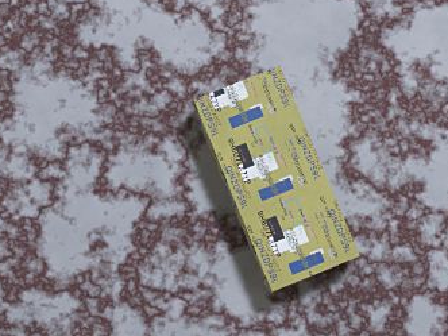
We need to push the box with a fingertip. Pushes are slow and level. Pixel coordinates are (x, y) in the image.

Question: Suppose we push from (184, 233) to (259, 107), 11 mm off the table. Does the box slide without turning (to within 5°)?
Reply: No
